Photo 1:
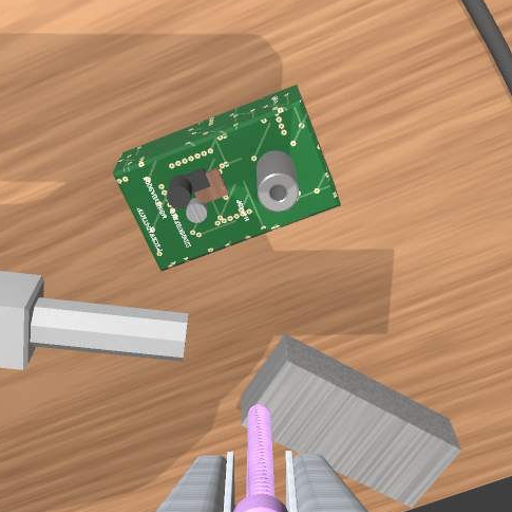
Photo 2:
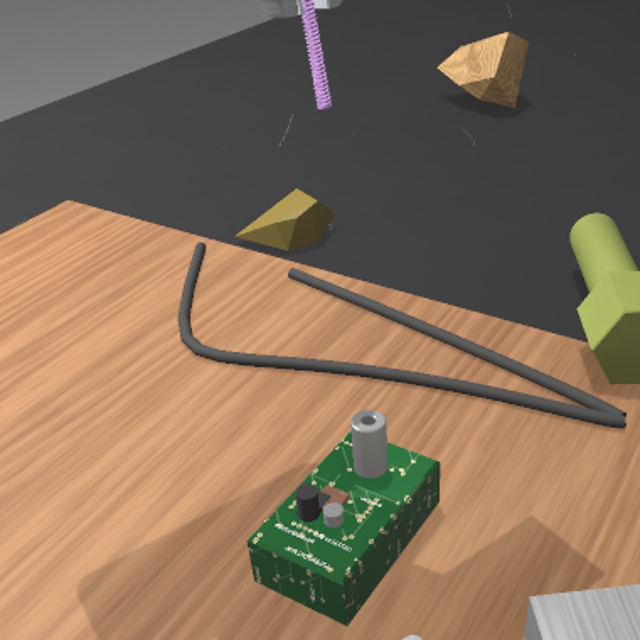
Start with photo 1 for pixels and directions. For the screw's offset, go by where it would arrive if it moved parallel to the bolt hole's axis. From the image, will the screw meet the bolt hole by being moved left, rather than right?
No
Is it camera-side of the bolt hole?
Yes.
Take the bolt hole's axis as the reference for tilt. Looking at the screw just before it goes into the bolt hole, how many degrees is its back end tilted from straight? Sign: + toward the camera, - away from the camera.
+10°
